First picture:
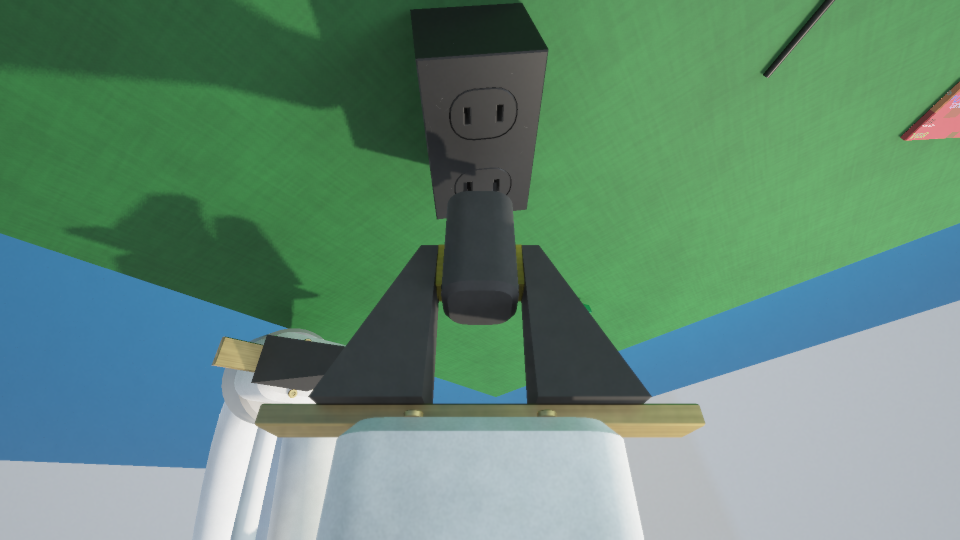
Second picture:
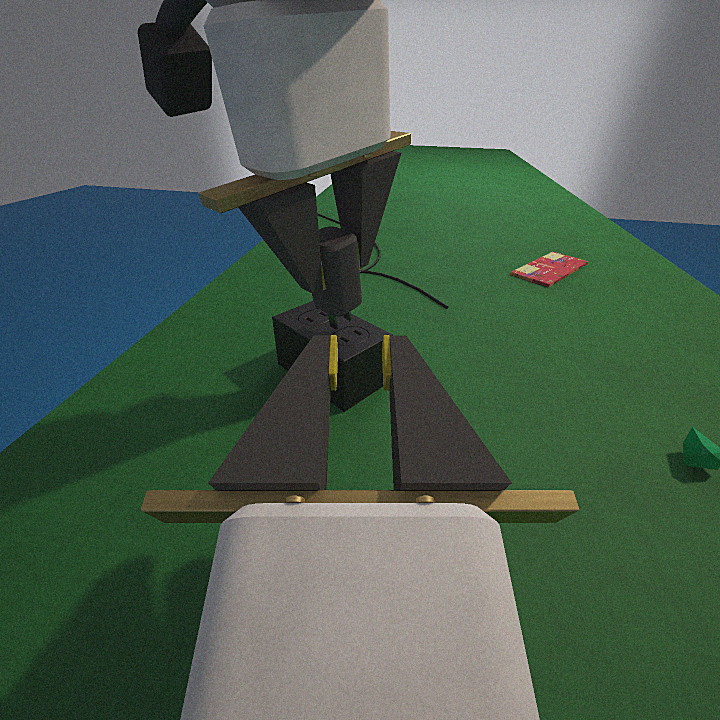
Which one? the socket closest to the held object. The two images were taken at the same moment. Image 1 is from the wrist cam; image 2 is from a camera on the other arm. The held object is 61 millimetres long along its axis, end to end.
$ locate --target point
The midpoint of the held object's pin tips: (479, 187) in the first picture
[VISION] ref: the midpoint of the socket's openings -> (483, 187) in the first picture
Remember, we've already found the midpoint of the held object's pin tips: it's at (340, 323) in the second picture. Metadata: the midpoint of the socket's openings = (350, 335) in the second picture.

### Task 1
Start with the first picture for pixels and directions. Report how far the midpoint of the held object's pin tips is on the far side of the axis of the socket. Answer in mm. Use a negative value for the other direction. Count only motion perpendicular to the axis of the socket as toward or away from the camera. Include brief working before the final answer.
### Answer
The first picture: tip at (479, 187), socket at (483, 187)
The second picture: tip at (340, 323), socket at (350, 335)
Let g be the gap along the axis, d the offset away from the first picture's camera, and s the offset to the right in the first picture
s ≈ -1.4 mm
In the first picture it looks -0.1 mm out along the axis: 0.67 g + 0.74 d = -0.1
In the second picture it looks 8.1 mm out along the axis: 0.85 g - 0.31 d + 0.43 s = 8.1
Solving: g = 7.7 mm, d = -7.1 mm
Answer: -7.1
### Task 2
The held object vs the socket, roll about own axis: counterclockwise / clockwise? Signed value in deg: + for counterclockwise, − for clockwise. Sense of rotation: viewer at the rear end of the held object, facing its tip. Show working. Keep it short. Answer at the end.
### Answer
Across its tip, its midline runs from (463, 187) to (496, 187)
Matched to the socket, that would run from (463, 187) to (496, 187)
So it's rolled about 0°
Answer: 0
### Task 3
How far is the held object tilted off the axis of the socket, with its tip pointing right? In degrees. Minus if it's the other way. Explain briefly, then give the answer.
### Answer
Tip at (479, 187)
50 mm back along its center line: (479, 282)
If it were straight, that would be at (500, 279)
The difference has a component of 20.7 px left
At about 2.77 px/mm, that's 20.7 / 2.77 = 7.5 mm
Its rear end leans asin(7.5 / 50) = 9° that way, so its tip points right
Answer: +9
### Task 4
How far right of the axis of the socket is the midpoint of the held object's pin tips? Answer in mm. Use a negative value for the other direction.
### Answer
-1.4
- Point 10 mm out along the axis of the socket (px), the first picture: (486, 201)
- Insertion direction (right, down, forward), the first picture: [-0.15, -0.80, 0.59]
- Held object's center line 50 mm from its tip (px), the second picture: (331, 254)
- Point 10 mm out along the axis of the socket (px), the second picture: (350, 322)
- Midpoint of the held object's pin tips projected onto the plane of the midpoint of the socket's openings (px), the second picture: (340, 333)
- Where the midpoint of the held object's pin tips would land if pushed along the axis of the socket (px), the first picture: (477, 176)
